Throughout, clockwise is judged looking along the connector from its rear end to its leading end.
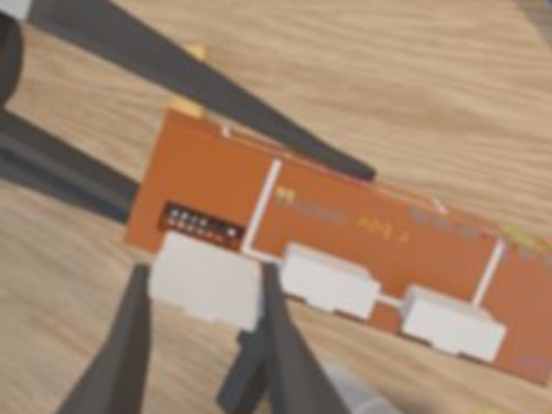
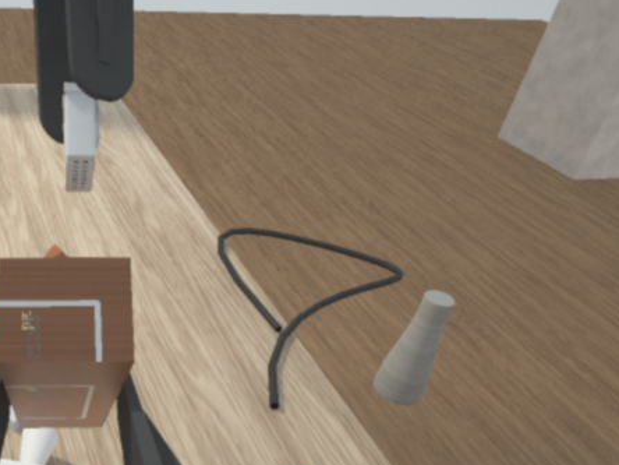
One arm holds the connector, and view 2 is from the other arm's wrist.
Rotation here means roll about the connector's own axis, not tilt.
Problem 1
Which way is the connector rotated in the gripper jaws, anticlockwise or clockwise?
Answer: clockwise

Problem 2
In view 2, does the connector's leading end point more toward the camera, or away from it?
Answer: toward
